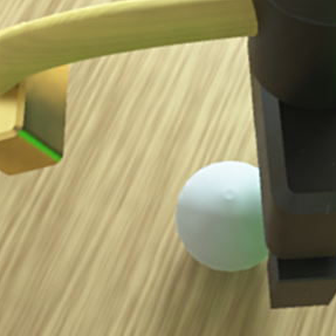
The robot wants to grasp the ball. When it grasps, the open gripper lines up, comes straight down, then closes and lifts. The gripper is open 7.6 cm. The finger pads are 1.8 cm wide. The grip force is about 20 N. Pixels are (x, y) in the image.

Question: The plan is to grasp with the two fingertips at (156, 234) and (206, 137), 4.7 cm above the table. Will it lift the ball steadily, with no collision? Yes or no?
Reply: No
